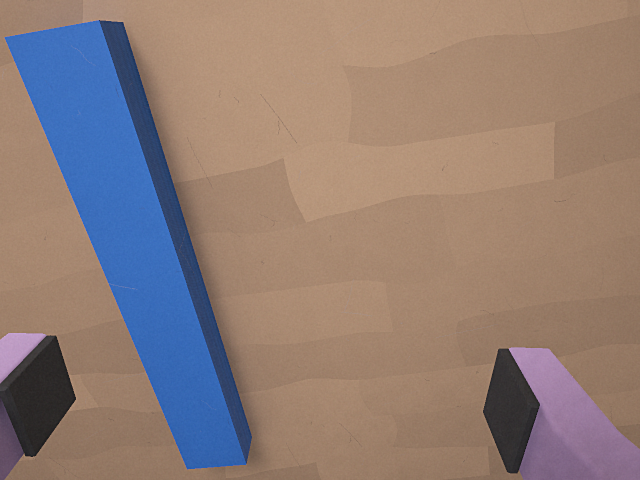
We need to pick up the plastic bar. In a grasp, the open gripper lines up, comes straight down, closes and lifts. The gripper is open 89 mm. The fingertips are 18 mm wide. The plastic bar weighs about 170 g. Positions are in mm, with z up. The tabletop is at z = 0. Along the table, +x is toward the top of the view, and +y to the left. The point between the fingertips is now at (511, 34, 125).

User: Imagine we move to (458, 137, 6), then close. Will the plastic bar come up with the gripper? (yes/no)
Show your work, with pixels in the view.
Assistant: Open fingertips: (27, 282) and (195, 286)
Their height above the table: 6 mm
Way in: a finger hits the plastic bar at (186, 286).
Answer: no
